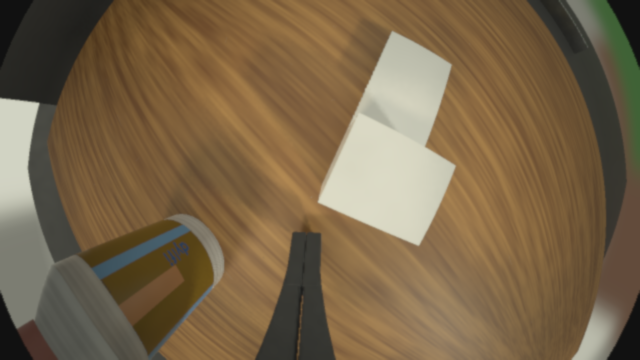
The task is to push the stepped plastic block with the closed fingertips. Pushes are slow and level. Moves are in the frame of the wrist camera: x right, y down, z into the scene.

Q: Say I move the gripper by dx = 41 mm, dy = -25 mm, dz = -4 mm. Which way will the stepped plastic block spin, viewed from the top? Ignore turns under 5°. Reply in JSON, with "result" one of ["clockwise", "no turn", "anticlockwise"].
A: {"result": "anticlockwise"}

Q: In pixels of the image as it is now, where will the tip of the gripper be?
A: (386, 192)

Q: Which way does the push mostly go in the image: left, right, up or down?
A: right
